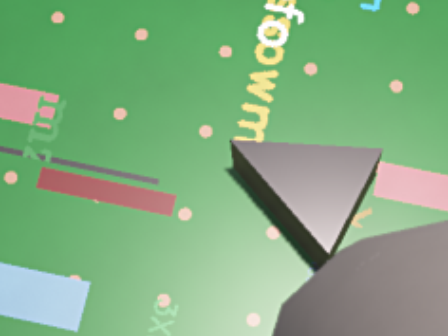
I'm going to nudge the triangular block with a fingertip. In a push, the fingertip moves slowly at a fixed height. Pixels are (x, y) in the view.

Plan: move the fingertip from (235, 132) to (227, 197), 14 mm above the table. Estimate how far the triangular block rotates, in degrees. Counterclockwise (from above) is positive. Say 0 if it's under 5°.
38
